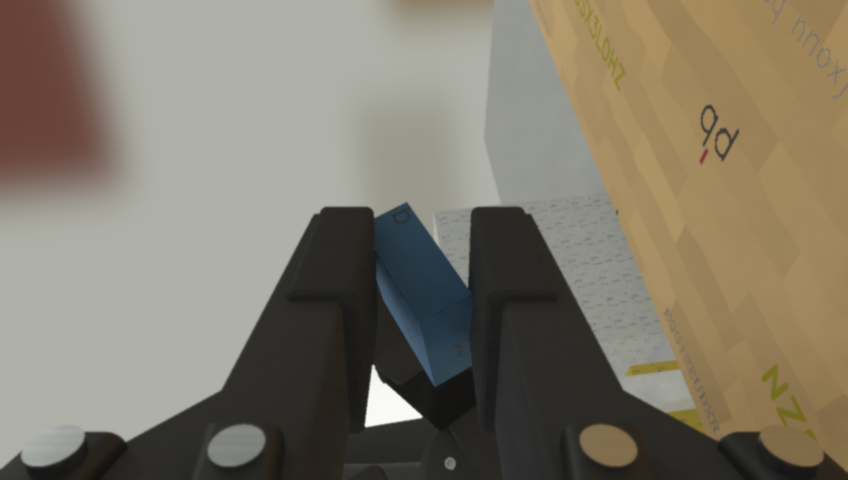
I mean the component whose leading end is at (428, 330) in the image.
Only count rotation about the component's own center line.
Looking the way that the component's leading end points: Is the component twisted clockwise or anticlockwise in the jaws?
anticlockwise
